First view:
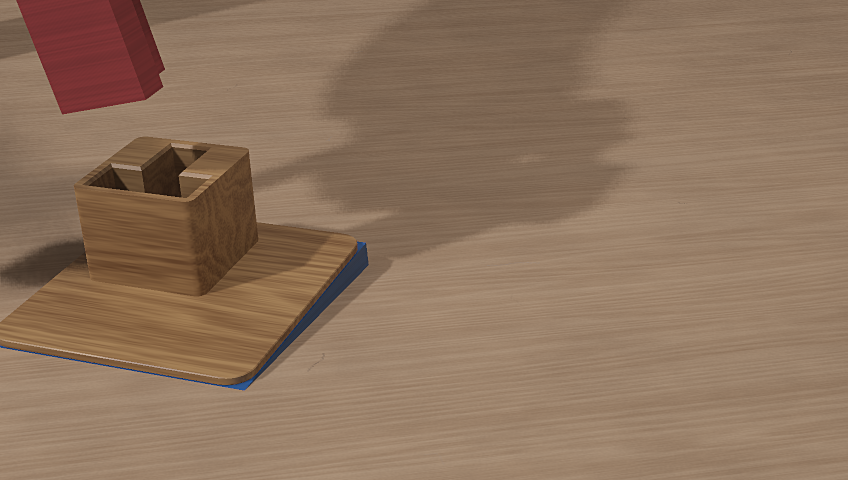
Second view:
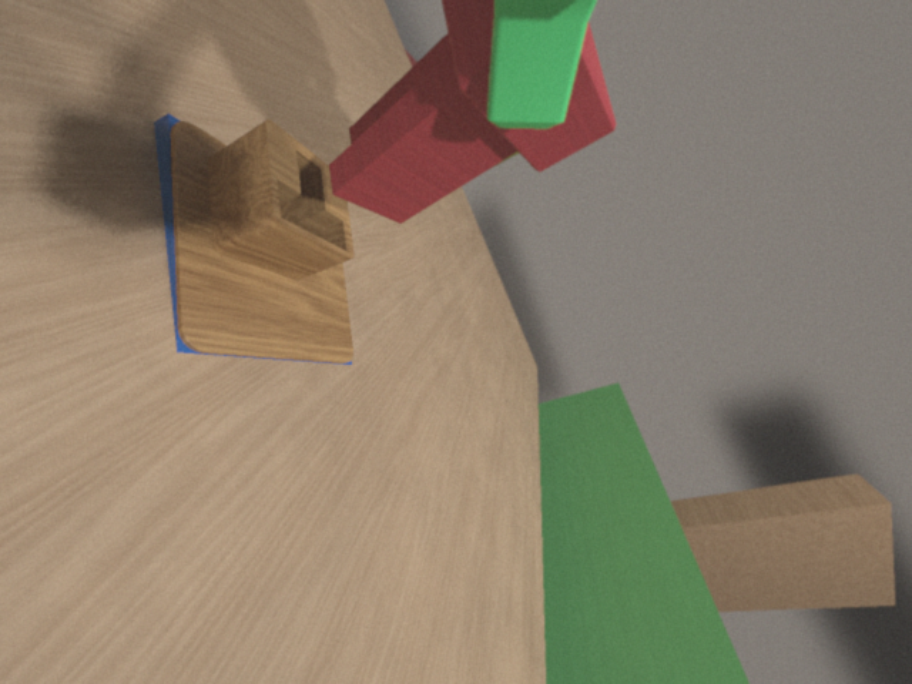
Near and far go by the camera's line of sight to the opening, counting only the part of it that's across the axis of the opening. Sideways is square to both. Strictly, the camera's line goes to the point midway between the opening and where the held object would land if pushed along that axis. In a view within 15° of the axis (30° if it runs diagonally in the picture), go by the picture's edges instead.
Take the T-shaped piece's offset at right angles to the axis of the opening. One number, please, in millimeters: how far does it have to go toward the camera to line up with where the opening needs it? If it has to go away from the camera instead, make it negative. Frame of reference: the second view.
-7 mm
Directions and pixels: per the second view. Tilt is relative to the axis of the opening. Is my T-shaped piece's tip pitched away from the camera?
Yes.
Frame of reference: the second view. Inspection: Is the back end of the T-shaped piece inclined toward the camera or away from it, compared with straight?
The back end is inclined 11° toward the camera.
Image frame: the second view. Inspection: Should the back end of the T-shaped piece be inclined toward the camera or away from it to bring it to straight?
The back end should be inclined 11° away from the camera.
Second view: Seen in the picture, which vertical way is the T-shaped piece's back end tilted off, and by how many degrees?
Up, 9°
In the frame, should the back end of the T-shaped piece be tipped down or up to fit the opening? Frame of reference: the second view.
down
